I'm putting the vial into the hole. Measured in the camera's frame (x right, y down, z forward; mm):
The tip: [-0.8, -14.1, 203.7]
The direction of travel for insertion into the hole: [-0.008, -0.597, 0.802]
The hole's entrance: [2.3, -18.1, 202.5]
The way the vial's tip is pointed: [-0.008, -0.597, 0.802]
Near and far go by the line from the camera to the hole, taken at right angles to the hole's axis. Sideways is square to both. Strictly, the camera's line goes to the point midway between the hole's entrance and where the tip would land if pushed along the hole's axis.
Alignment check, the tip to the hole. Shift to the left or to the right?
right
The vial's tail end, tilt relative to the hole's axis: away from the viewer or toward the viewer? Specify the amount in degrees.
0°
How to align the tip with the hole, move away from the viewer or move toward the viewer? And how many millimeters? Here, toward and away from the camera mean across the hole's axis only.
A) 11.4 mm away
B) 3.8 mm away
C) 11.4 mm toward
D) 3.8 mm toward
D
